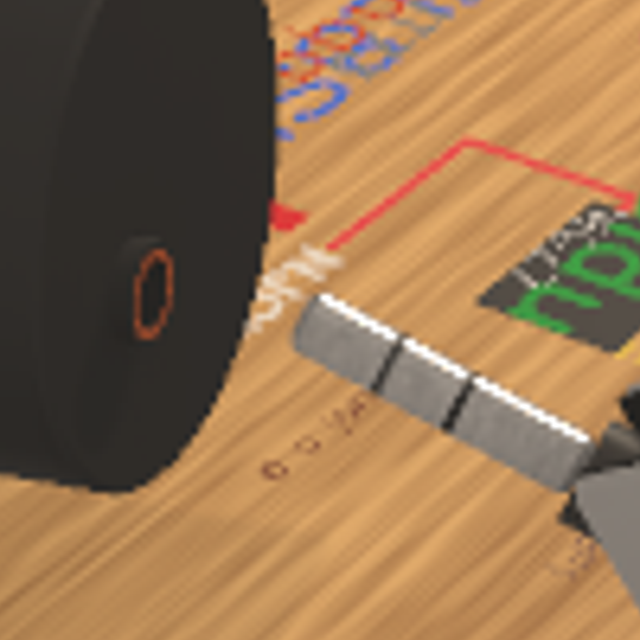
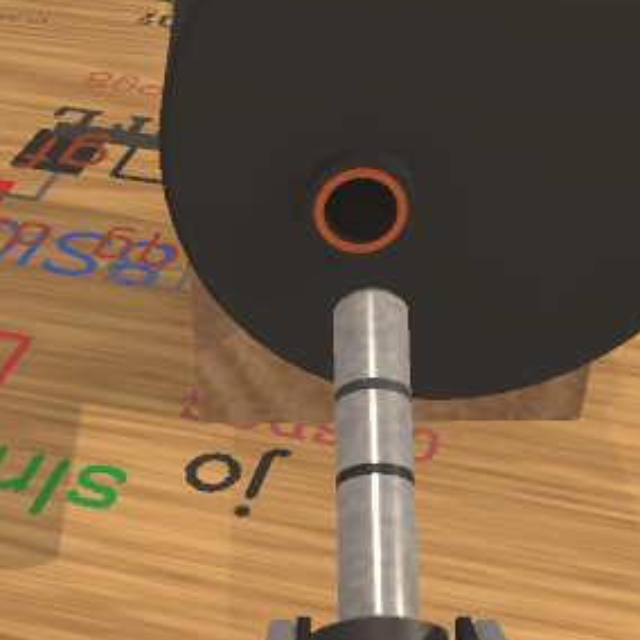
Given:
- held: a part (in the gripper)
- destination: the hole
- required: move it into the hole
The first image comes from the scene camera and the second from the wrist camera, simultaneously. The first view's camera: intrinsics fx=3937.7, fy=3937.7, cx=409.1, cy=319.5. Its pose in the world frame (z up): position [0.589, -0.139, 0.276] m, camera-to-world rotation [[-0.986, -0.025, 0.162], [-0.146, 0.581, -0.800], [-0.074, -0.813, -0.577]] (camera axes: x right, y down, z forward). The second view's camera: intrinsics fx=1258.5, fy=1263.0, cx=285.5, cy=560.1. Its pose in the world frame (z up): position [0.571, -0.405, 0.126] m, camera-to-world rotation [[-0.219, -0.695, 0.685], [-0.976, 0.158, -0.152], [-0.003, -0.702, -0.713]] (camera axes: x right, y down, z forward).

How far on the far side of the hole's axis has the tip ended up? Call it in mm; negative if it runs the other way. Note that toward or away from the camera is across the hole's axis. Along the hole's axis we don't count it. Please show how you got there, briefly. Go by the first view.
The first view: tip at [301, 316], hole at [152, 294]
The second view: tip at [370, 302], hole at [360, 211]
Let g be the gap along the axis, d the offset away from the first view's camera, and s the offset downward in the first view
s ≈ -0.1 mm
In the first view it looks 14.0 mm out along the axis: 0.92 g + 0.39 d = 14.0
In the second view it looks 0.0 mm across the axis (right is positive): 0.7 d - 0.71 s = 0.0
Solving: g = 15.3 mm, d = -0.1 mm
=> -0.1
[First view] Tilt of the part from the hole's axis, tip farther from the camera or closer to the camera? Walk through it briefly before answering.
If it were straight, the part would be seen about 69° from end-on
It's seen about 85° from end-on
Its back end leans 85 - 69 = 16° farther from the camera, so its tip points closer to the camera
=> closer
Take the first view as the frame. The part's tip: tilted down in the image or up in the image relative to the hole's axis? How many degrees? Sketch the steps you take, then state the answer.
Tip at [301, 316]
20 mm back along its center line: [489, 418]
If it were straight, that would be at [502, 348]
The difference has a component of 71.8 px down in the image
At about 10.82 px/mm, that's 71.8 / 10.82 = 6.6 mm
Its back end leans asin(6.6 / 20) = 19° that way, so its tip points up in the image
=> 19° up
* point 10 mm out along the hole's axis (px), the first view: [250, 309]
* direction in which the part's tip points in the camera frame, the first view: [-0.88, -0.47, 0.07]
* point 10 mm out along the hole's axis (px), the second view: [366, 270]
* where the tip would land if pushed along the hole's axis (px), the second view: [360, 210]
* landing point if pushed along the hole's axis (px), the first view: [152, 293]
